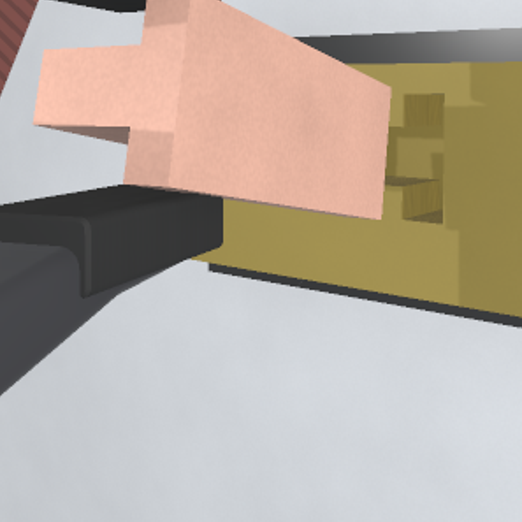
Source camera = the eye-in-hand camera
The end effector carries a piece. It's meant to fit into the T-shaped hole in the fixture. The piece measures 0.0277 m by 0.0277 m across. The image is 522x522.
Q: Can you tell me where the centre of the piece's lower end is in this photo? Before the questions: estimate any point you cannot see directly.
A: [327, 151]

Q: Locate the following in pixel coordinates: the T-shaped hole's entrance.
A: [385, 155]

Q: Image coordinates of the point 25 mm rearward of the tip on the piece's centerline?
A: [266, 133]

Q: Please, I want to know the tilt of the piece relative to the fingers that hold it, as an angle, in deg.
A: 14

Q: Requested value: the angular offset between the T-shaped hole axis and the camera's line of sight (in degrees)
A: 28

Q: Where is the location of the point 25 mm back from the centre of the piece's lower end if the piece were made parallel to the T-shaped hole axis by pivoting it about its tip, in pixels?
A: [257, 157]

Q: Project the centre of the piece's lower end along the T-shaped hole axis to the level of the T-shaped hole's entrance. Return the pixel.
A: [385, 145]

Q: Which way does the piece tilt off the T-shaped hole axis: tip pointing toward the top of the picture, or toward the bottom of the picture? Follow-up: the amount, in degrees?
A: 10 degrees down

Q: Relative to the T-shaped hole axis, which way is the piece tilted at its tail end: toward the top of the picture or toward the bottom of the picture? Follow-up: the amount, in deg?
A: 10 degrees up

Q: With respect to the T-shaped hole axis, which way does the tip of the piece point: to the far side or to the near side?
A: Far side

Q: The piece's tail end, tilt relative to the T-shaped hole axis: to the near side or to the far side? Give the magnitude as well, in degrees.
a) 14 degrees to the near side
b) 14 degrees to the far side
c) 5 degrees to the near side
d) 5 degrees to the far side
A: c
